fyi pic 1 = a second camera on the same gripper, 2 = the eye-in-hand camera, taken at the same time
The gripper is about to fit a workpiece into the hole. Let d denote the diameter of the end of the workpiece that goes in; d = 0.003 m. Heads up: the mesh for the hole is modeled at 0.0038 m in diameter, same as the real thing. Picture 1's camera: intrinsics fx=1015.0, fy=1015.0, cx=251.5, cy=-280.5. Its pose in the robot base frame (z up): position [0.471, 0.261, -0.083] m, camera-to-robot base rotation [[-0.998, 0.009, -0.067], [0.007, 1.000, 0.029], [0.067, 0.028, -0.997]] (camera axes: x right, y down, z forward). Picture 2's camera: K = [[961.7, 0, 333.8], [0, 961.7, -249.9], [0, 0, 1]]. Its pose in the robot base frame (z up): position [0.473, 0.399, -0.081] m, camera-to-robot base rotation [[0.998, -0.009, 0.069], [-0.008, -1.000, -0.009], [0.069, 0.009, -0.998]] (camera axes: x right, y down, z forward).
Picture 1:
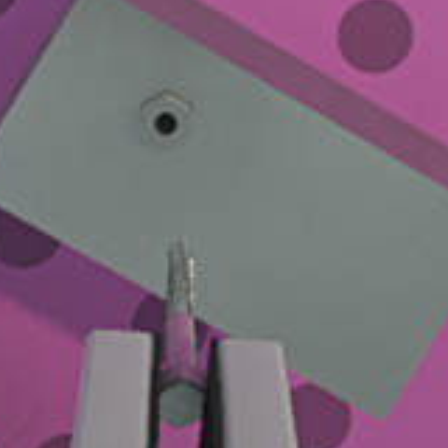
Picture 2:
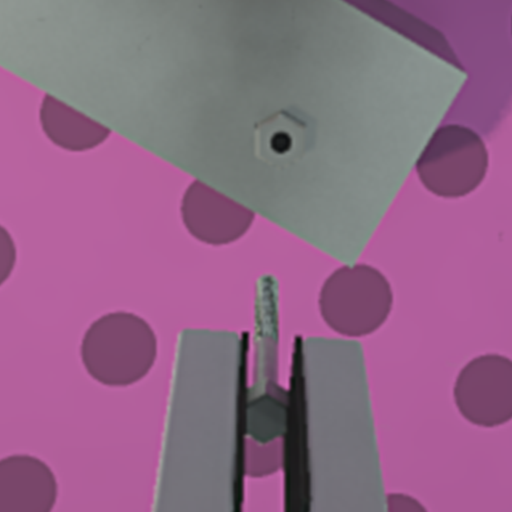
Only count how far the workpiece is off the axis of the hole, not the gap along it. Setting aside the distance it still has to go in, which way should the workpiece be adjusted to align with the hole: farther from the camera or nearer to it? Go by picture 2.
Nearer

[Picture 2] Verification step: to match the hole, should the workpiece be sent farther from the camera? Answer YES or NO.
NO

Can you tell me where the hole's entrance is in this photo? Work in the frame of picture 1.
(165, 123)

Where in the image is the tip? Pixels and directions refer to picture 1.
(179, 251)

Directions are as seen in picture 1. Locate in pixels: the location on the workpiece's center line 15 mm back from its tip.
(180, 332)

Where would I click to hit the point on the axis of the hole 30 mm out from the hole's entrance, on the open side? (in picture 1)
(161, 220)

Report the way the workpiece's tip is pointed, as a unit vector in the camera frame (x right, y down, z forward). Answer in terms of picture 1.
[-0.08, -0.05, 1.00]

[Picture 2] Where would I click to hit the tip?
(267, 284)

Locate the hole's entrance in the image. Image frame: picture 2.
(281, 142)

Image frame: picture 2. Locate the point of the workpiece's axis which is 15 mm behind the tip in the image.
(265, 356)

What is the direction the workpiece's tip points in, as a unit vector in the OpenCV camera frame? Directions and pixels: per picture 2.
[-0.06, 0.02, 1.00]

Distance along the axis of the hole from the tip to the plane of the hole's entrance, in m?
0.0403 m

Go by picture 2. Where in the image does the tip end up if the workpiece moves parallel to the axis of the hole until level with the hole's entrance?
(267, 151)

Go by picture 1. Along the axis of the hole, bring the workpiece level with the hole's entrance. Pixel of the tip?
(180, 114)
